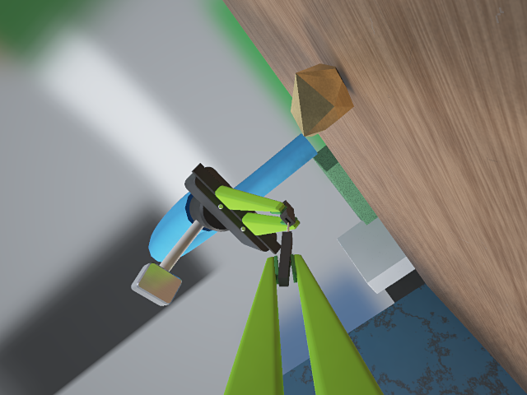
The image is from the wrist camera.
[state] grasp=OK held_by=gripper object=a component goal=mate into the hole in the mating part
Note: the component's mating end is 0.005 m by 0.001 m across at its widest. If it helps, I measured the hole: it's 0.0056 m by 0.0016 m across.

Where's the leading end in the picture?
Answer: [288, 225]
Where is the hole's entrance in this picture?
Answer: [288, 220]
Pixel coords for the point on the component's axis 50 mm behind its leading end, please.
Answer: [284, 270]
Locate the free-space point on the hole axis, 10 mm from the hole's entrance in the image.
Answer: [288, 228]
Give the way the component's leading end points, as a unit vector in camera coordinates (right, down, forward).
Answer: [0.15, -0.40, 0.90]
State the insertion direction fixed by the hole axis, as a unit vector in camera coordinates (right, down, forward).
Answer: [0.06, -0.42, 0.91]
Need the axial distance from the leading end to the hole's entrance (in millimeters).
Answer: 4.2 mm
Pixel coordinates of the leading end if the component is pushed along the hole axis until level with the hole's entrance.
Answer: [288, 222]
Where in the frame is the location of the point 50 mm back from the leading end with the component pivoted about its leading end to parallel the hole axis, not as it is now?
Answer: [292, 271]
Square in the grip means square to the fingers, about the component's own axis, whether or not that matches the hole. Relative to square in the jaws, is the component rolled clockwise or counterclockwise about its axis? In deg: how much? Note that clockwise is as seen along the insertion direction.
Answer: Hard to tell from this view: probably between 18° clockwise and 19° counterclockwise. I'd look again from closer, or from another side.
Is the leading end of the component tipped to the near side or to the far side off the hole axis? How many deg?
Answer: Far side, 2°
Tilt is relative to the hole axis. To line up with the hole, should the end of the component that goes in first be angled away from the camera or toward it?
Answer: toward
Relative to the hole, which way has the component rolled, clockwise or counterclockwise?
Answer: Clockwise
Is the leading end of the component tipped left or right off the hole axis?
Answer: Right
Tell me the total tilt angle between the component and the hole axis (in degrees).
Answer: 5°
